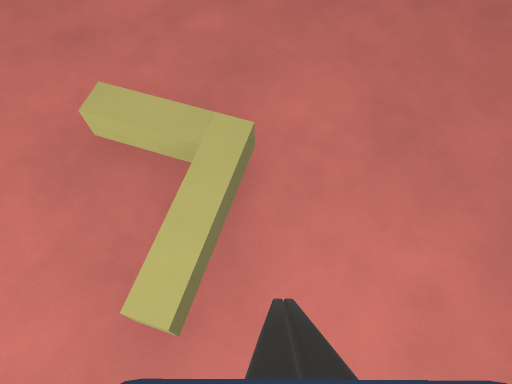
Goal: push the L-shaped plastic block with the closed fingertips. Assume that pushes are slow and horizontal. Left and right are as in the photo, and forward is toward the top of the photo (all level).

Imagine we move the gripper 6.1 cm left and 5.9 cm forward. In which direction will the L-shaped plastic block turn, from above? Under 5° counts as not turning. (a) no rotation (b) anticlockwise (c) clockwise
c

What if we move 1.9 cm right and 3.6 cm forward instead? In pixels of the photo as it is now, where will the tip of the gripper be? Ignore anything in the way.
(320, 229)

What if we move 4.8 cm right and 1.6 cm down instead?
(381, 311)

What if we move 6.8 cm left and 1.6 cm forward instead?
(135, 270)

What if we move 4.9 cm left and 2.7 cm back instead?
(166, 374)

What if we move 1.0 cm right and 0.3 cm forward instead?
(305, 298)
